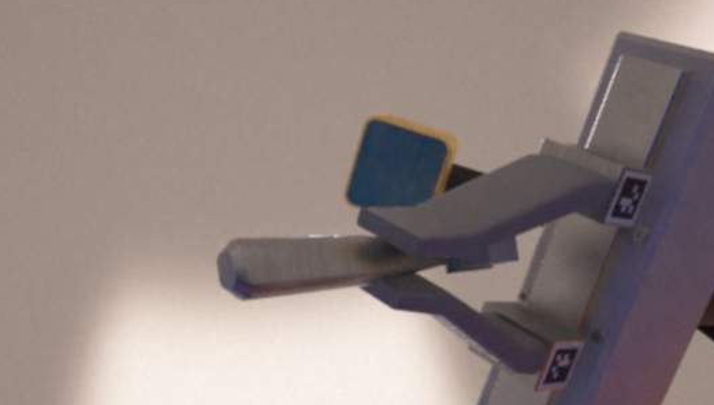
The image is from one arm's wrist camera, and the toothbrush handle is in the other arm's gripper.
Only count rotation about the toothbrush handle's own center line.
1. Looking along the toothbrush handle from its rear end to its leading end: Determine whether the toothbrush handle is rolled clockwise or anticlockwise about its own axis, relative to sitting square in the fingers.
clockwise

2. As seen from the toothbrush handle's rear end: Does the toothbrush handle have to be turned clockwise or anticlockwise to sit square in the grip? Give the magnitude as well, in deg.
anticlockwise, 31°

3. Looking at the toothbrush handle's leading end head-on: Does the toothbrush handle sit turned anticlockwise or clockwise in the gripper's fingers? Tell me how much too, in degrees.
anticlockwise, 31°
